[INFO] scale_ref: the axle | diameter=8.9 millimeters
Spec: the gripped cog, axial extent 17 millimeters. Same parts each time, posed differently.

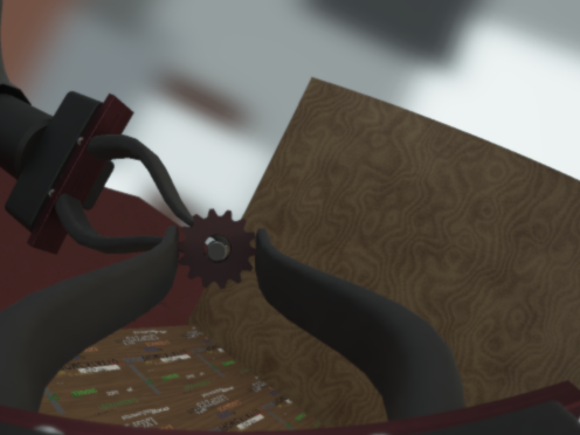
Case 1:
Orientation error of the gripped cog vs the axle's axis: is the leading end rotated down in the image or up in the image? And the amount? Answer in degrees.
1° up

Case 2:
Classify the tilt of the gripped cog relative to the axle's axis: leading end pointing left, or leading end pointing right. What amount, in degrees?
0°

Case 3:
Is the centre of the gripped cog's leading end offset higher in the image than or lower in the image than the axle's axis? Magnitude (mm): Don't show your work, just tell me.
2 mm higher

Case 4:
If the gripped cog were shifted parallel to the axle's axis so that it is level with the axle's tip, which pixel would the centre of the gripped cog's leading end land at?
(217, 247)

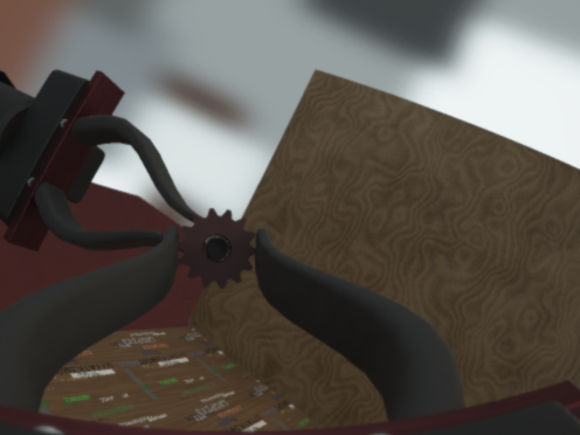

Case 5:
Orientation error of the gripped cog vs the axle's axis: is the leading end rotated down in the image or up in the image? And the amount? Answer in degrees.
0°

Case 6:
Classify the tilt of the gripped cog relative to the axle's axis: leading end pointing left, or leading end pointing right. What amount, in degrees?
0°

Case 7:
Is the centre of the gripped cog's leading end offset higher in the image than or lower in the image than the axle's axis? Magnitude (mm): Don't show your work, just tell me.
0 mm

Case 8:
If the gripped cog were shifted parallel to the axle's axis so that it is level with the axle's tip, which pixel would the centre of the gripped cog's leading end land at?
(217, 248)

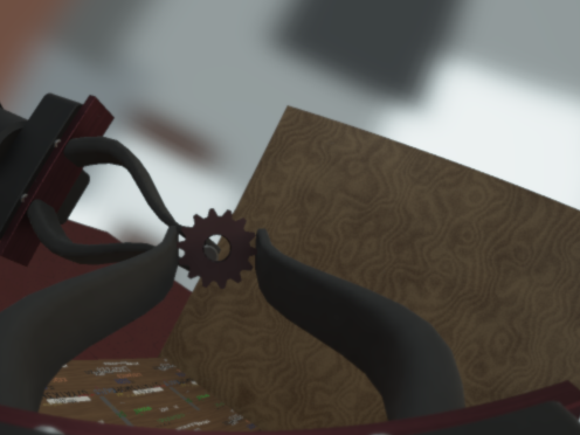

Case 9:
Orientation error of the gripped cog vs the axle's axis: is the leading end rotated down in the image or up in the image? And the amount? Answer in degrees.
5° up

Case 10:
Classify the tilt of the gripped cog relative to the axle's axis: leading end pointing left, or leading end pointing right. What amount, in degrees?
4° right

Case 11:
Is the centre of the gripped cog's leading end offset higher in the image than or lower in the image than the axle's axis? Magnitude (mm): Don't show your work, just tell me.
2 mm higher

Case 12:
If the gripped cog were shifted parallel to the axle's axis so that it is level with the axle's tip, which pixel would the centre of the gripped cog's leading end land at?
(214, 250)

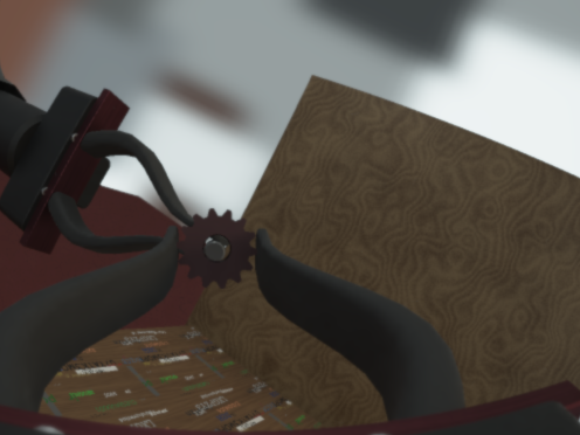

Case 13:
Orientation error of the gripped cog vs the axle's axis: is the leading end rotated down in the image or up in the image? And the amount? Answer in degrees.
0°

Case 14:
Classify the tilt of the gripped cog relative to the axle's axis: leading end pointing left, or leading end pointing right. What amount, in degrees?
0°

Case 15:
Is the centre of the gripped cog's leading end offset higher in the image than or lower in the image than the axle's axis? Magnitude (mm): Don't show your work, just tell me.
2 mm higher

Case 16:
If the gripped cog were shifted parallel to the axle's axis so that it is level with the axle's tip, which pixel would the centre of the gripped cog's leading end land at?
(217, 247)

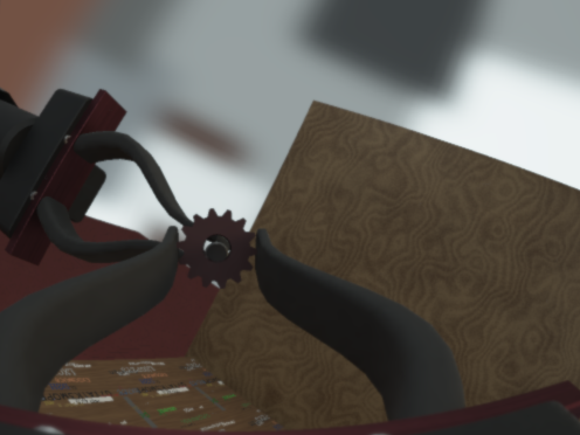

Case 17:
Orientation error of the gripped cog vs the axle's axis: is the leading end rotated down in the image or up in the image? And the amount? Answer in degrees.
5° up

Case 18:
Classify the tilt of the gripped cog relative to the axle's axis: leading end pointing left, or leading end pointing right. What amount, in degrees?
0°

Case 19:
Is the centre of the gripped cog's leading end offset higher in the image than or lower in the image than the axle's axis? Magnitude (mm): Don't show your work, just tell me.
2 mm higher

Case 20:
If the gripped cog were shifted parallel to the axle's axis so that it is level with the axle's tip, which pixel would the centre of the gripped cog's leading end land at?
(217, 248)

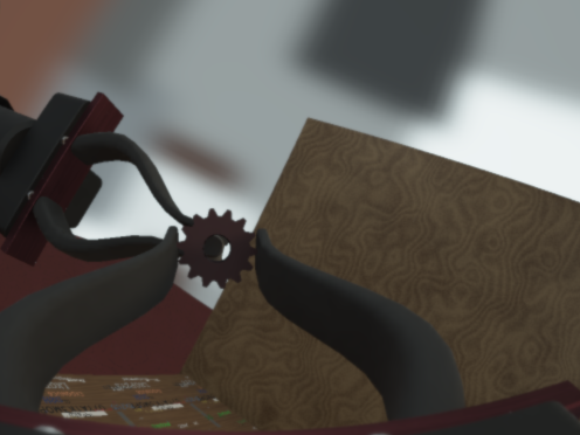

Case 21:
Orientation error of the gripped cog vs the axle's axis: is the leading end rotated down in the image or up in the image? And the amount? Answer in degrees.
8° up

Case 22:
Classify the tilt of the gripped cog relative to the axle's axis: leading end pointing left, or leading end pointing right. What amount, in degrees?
1° right

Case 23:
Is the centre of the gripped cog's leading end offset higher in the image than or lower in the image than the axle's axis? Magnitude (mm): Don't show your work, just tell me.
1 mm lower

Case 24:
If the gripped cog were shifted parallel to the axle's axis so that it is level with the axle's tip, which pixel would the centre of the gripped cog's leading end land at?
(216, 249)

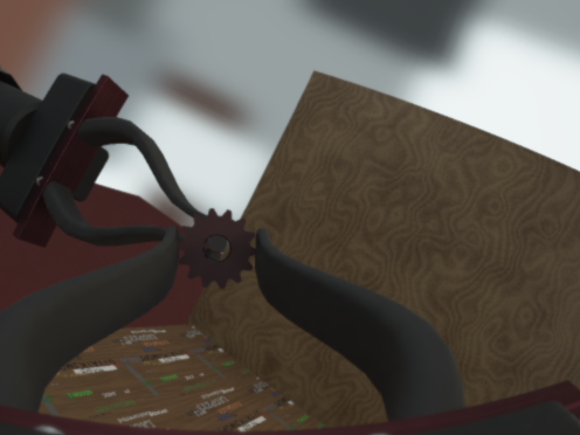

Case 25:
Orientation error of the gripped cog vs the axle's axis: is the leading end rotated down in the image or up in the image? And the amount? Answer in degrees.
0°

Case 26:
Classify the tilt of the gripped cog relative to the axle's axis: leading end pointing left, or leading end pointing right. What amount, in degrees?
0°

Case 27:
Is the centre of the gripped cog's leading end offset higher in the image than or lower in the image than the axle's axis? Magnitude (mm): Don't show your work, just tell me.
2 mm lower

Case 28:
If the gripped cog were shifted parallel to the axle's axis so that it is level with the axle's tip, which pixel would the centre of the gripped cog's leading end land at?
(217, 247)

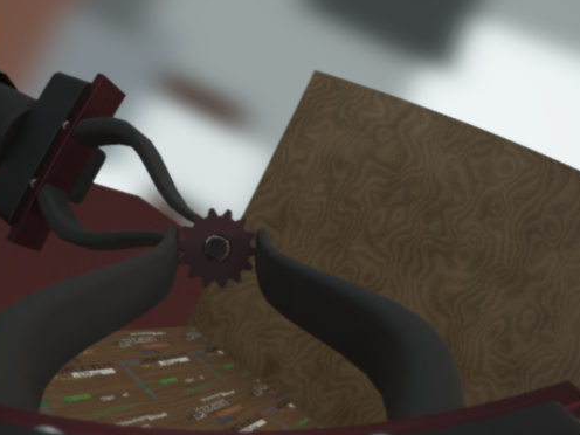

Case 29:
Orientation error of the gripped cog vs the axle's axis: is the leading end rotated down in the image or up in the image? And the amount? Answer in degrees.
0°

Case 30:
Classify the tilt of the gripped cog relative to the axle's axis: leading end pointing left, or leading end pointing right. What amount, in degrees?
0°

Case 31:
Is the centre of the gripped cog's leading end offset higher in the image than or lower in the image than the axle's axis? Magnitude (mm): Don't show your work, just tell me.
0 mm

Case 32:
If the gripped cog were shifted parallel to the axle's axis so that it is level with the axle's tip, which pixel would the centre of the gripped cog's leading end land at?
(217, 247)
